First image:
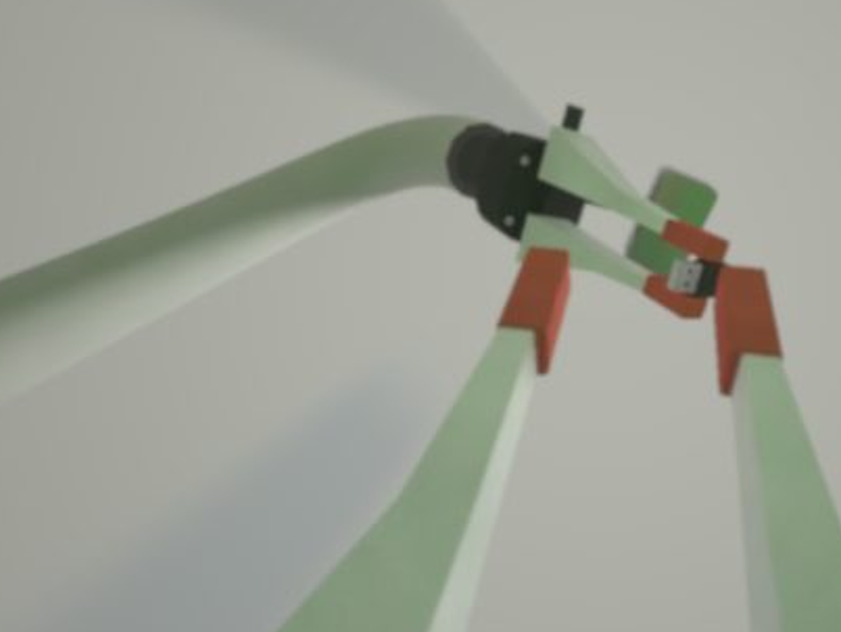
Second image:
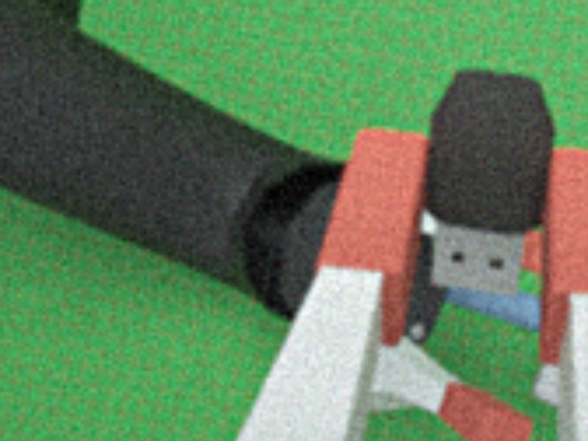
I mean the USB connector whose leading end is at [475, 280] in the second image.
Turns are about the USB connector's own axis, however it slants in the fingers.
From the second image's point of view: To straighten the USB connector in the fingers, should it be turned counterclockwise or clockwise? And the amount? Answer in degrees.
counterclockwise, 4 degrees
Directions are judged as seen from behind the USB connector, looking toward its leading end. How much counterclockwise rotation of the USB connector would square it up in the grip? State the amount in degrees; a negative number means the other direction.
4
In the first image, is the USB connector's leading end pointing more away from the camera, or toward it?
toward
